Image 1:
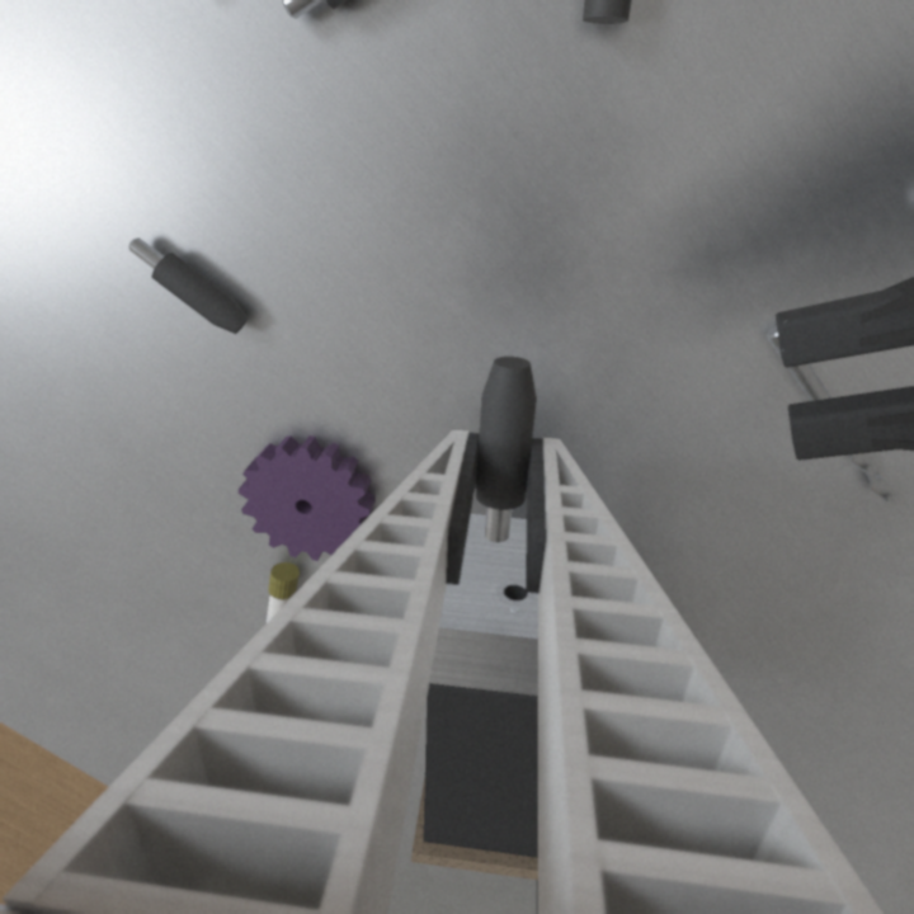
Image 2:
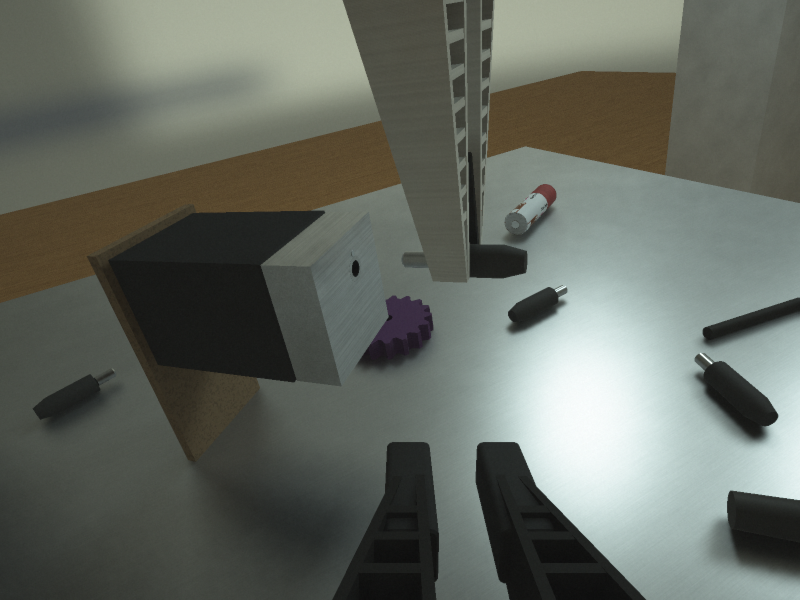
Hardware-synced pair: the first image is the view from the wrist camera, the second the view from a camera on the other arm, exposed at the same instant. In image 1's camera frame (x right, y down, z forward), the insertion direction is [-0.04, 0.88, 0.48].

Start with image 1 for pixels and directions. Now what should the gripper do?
Move the grasped plug 0.55 cm to the right and 0.13 cm further from the camera. Then guide it straight in.
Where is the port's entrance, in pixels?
[515, 592]
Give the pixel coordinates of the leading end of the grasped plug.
[496, 538]
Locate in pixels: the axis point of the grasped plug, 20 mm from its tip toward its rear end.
[503, 459]
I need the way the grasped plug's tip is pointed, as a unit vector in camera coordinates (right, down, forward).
[-0.04, 0.88, 0.48]
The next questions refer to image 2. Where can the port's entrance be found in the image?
[355, 268]
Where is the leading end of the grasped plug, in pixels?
[403, 259]
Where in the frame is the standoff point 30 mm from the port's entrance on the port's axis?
[438, 270]
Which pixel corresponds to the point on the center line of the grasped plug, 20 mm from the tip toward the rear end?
[460, 260]
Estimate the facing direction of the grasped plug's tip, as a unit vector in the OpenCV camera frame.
[-0.93, -0.05, 0.37]
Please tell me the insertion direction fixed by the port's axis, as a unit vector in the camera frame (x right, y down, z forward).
[-0.93, -0.05, 0.37]
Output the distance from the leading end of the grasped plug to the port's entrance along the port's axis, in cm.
1.61
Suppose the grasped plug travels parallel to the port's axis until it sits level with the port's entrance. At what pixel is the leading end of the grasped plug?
[361, 258]
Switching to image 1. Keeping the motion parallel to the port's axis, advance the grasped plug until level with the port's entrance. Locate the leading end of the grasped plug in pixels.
[491, 593]
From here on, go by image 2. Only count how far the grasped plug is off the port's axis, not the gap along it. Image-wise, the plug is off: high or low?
High
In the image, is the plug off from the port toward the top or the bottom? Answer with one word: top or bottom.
top
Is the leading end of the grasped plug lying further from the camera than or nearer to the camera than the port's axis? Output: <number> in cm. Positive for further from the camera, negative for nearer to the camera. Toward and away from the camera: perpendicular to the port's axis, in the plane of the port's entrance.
0.44
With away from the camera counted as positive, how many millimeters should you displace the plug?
-4.4 mm
